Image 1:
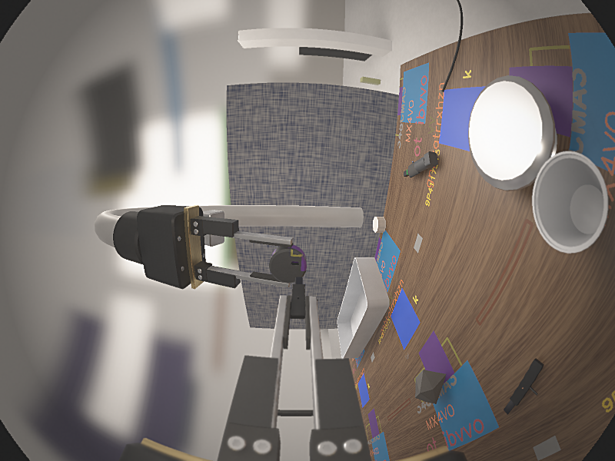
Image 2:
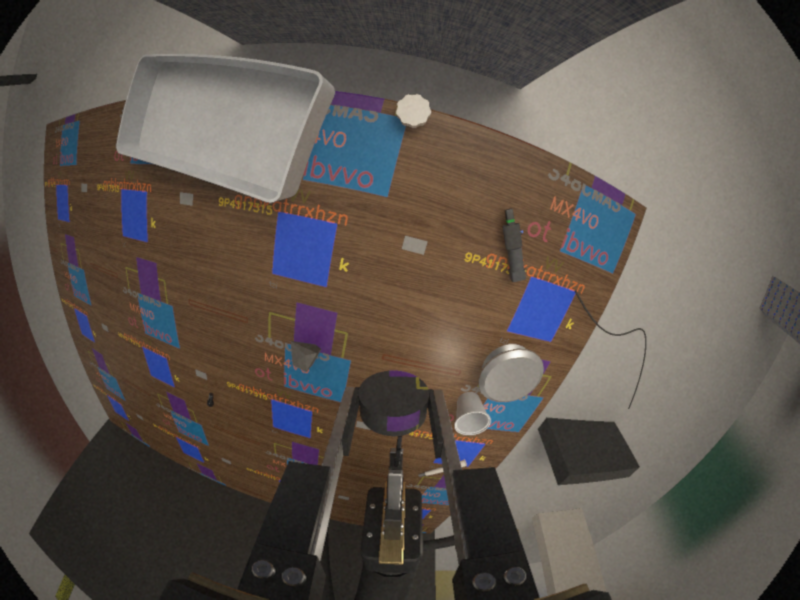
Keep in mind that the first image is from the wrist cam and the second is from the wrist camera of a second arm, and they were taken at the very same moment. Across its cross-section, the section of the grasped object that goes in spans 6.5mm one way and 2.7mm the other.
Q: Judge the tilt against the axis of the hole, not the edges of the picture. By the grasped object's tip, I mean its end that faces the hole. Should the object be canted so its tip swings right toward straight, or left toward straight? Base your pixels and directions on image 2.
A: Left
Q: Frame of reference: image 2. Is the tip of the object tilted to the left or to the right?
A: The tip is tilted to the right.
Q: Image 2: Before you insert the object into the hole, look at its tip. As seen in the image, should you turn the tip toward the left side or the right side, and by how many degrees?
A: The left side, 2 degrees
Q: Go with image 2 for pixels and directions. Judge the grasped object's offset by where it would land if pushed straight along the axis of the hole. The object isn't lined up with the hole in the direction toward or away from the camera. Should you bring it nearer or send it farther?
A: Nearer
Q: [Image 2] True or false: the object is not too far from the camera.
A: False
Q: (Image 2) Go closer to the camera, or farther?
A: Closer.
